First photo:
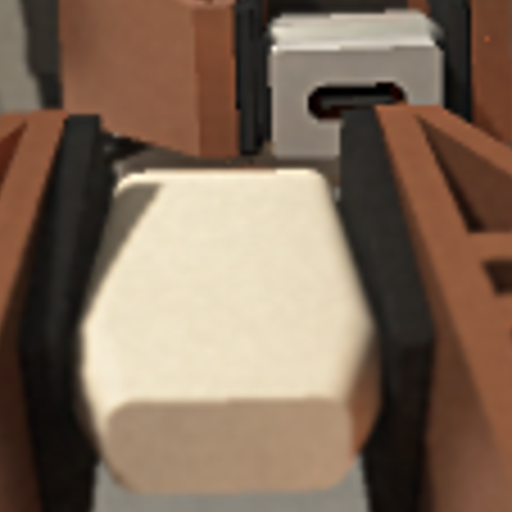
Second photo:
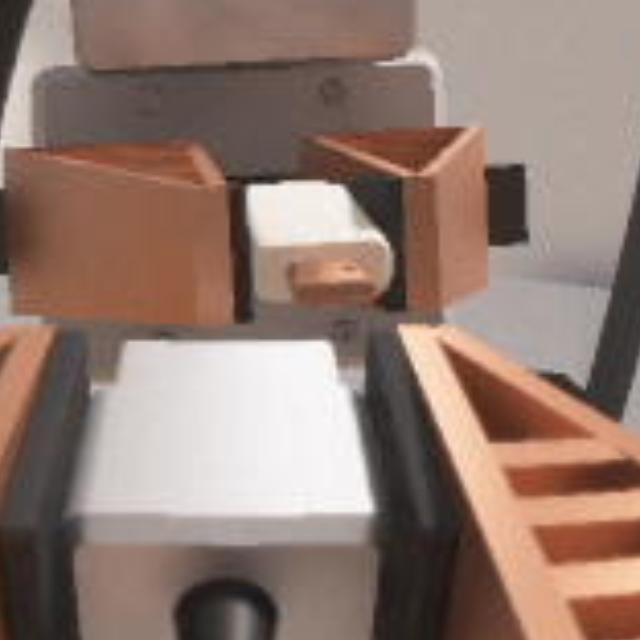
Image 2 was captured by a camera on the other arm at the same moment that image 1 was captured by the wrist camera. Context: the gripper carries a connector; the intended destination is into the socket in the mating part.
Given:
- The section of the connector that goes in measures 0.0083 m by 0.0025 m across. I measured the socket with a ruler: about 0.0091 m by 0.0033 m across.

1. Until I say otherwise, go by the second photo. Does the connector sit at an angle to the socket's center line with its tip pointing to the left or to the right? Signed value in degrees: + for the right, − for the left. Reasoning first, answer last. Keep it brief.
Tip at (336, 293)
30 mm back along its center line: (292, 213)
If it were straight, that would be at (312, 190)
The difference has a component of 22.2 px to the left
At about 8.13 px/mm, that's 22.2 / 8.13 = 2.7 mm
Its back end leans asin(2.7 / 30) = 5° that way, so its tip points to the right
Answer: +5

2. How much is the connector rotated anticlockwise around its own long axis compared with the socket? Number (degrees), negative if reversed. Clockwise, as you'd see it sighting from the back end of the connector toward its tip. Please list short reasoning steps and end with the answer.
Across its tip, its midline runs from (293, 296) to (377, 290)
Matched to the socket, that would run from (293, 295) to (377, 292)
So it's rolled about 2° clockwise
Answer: -2

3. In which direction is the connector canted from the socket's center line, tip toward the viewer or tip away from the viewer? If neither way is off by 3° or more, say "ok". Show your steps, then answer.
Tip at (336, 293)
30 mm back along its center line: (292, 213)
If it were straight, that would be at (312, 190)
The difference has a component of 19.5 px away from the viewer
At about 7.64 px/mm, that's 19.5 / 7.64 = 2.6 mm
Its back end leans asin(2.6 / 30) = 5° that way, so its tip points toward the viewer
Answer: toward

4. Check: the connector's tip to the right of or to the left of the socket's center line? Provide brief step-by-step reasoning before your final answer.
Tip at (336, 293), socket at (226, 399)
Gap along the axis ≈ 23.3 mm
Pushed straight in, it lands at (364, 421)
Its miss has a component of 135.0 px to the right
Scale that way ≈ 13.33 px/mm
Offset = 135.0 / 13.33 = 10.1 mm
Answer: right

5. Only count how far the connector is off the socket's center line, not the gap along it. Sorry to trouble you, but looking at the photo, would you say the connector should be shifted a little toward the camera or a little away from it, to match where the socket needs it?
toward

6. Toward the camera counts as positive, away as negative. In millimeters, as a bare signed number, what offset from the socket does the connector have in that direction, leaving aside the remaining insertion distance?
-3.4

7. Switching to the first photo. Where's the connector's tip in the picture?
(222, 184)

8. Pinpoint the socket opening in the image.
(357, 102)

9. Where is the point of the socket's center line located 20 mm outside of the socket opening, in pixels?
(367, 141)

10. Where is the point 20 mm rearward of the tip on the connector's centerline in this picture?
(225, 294)

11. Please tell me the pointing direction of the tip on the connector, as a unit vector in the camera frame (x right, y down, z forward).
[-0.03, -0.12, 0.99]

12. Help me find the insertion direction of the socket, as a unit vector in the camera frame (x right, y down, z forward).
[0.05, -0.03, 1.00]

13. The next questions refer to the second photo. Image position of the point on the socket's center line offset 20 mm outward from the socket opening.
(226, 288)

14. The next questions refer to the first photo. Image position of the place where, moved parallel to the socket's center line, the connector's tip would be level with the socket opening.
(242, 129)

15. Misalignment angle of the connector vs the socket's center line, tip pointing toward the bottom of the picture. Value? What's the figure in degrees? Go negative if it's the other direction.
-5

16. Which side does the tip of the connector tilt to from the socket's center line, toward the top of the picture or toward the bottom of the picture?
up

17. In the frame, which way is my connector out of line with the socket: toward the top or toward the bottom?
bottom

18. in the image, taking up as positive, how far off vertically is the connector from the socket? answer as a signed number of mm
-2.5 mm
